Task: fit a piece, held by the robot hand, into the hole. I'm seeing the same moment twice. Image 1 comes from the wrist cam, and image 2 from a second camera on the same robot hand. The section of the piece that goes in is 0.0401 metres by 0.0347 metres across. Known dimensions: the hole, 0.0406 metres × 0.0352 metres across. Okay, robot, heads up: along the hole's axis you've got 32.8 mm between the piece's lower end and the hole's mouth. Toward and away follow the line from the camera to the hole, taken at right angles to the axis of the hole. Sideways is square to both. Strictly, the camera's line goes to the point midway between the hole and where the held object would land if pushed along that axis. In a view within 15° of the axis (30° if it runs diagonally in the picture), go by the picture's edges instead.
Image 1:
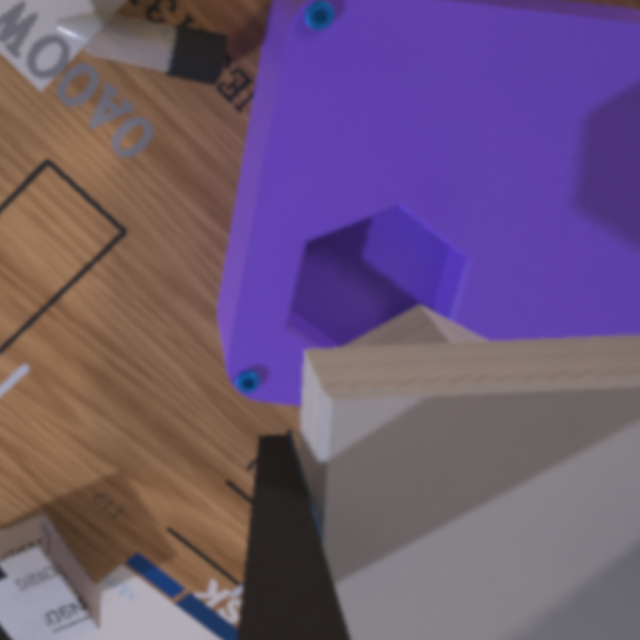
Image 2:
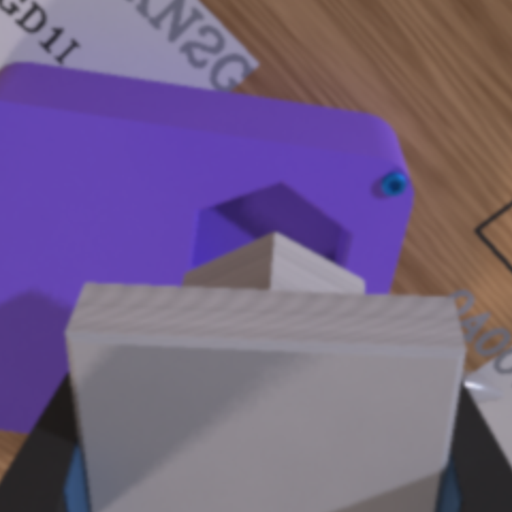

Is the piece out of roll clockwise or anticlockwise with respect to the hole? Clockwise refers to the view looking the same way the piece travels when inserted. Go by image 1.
anticlockwise
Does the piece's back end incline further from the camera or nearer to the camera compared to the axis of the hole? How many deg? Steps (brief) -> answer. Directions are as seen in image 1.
If it were straight, the piece would be seen about 35° from end-on
It's seen about 34° from end-on
Its back end leans 35 - 34 = 1° nearer to the camera, so its leading end points further from the camera
Answer: 1 degree nearer
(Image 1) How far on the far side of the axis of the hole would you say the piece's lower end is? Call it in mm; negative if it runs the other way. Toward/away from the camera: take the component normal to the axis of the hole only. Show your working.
Image 1: leading end at (407, 397), hole at (377, 294)
Image 2: leading end at (273, 315), hole at (267, 261)
Let g be the gap along the axis, d the offset away from image 1's camera, and s the offset to the right in image 1
s ≈ -4.1 mm
In image 1 it looks 20.1 mm out along the axis: 0.48 g + 0.88 d + 0.02 s = 20.1
In image 2 it looks 10.8 mm out along the axis: 0.5 g - 0.77 d + 0.4 s = 10.8
Solving: g = 32.7 mm, d = 5.1 mm
Answer: 5.1
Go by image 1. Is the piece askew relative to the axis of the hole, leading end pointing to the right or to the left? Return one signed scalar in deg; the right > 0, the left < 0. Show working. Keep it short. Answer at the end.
Leading end at (407, 397)
30 mm back along its center line: (463, 487)
If it were straight, that would be at (454, 493)
The difference has a component of 10.4 px to the right
At about 6.27 px/mm, that's 10.4 / 6.27 = 1.7 mm
Its back end leans asin(1.7 / 30) = 3° that way, so its leading end points to the left
Answer: -3
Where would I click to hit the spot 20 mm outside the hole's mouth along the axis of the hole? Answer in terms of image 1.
(400, 337)
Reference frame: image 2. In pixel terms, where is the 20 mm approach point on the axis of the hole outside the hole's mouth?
(266, 307)
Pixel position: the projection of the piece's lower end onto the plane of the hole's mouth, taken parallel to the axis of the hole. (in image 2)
(272, 237)
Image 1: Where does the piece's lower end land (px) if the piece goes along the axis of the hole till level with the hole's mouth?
(369, 320)
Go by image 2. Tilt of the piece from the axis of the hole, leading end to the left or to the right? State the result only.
right
